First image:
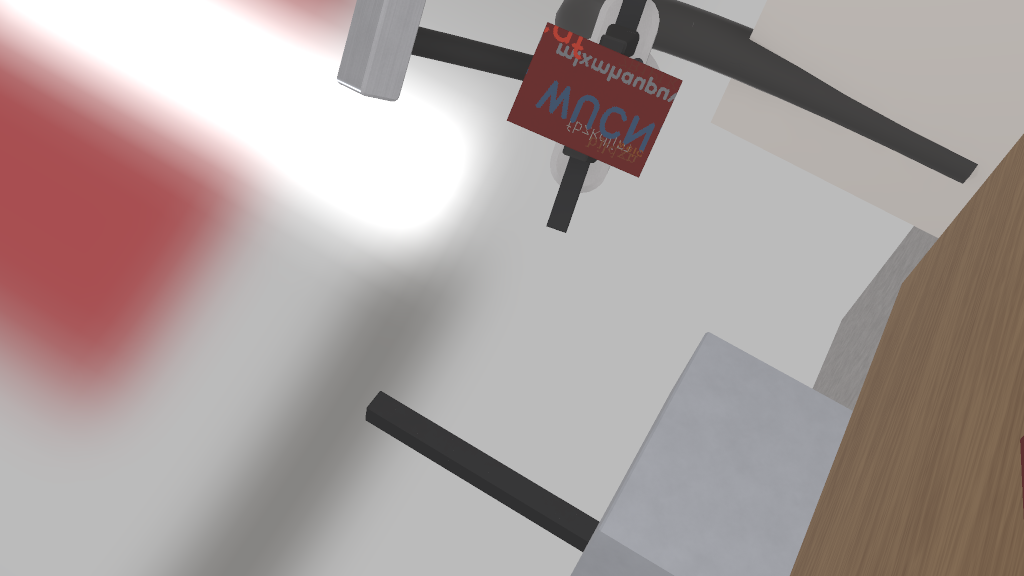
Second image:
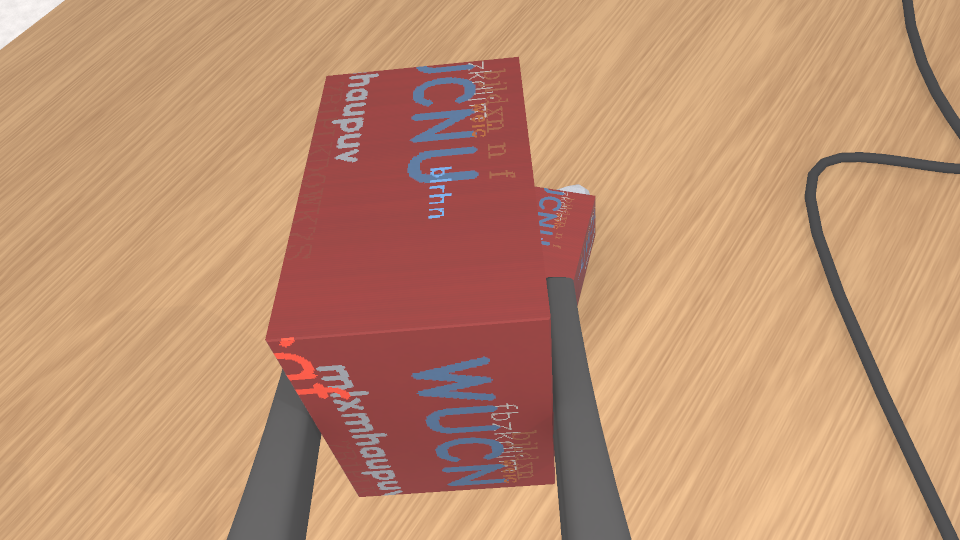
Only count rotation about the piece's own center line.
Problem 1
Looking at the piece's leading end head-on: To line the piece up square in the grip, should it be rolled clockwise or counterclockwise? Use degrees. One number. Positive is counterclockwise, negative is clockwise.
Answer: 5
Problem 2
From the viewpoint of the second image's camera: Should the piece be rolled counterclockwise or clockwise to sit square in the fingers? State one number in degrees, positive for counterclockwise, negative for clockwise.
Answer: -5
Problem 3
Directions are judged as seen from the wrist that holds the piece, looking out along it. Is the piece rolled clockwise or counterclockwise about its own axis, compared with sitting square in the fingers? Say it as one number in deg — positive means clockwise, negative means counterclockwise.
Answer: -5
